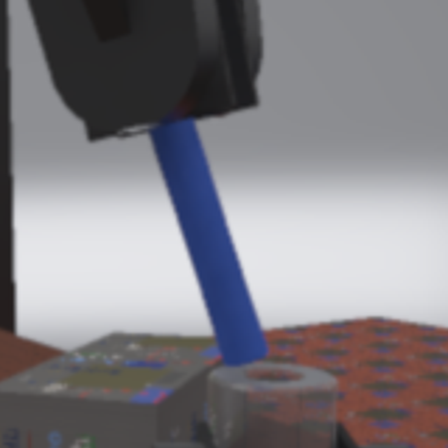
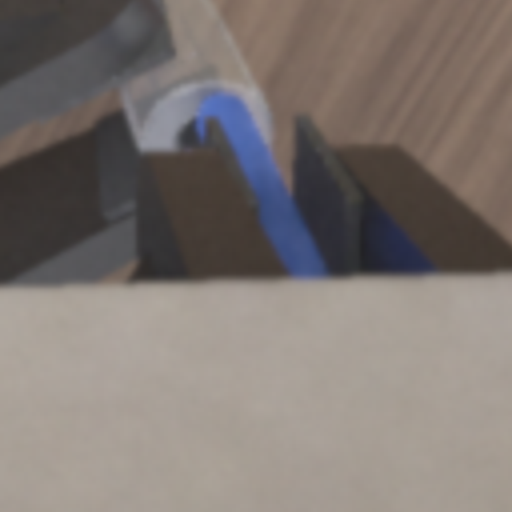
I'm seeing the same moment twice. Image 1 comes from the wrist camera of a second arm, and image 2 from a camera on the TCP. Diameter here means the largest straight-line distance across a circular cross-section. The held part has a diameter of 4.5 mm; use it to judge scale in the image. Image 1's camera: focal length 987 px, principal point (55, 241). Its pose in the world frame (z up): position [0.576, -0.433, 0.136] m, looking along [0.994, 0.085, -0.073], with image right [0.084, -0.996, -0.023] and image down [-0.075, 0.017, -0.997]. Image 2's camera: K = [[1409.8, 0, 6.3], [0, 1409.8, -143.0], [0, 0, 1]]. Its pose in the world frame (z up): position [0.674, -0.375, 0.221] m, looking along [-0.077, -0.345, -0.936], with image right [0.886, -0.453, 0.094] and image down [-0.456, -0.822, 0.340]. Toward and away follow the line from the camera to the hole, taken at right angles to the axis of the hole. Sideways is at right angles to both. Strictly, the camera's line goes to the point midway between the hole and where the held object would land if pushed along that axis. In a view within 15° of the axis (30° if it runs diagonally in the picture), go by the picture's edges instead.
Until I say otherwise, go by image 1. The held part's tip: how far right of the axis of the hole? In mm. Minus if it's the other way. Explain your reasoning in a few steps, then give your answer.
Tip at (247, 359), hole at (272, 374)
Gap along the axis ≈ 1.0 mm
Pushed straight in, it lands at (246, 369)
Its miss has a component of 25.5 px left
Scale that way ≈ 10.72 px/mm
Offset = 25.5 / 10.72 = 2.4 mm
=> -2.4

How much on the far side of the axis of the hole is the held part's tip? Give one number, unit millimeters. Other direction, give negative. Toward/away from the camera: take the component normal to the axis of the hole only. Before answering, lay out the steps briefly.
Image 1: tip at (247, 359), hole at (272, 374)
Image 2: tip at (223, 118), hole at (208, 141)
Let g be the gap along the axis, d the offset away from image 1's camera, and s the offset to the right in image 1
s ≈ -2.4 mm
In image 1 it looks 1.3 mm out along the axis: 0.98 g + 0.21 d = 1.3
In image 2 it looks 2.0 mm across the axis (right is positive): 1.0 d - 0.05 s = 2.0
Solving: g = 0.9 mm, d = 1.9 mm
=> 1.9

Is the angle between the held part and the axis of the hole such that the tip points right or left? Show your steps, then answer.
Tip at (247, 359)
20 mm back along its center line: (182, 162)
If it were straight, that would be at (250, 151)
The difference has a component of 67.0 px left
At about 10.64 px/mm, that's 67.0 / 10.64 = 6.3 mm
Its back end leans asin(6.3 / 20) = 18° that way, so its tip points right
=> Right
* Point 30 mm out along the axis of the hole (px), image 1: (277, 52)
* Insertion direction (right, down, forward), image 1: [0.00, 1.00, 0.08]
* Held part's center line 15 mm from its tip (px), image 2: (245, 172)
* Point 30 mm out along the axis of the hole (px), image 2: (313, 388)
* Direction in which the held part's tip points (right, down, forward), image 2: [0.04, -0.08, 1.00]
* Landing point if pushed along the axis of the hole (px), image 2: (220, 112)
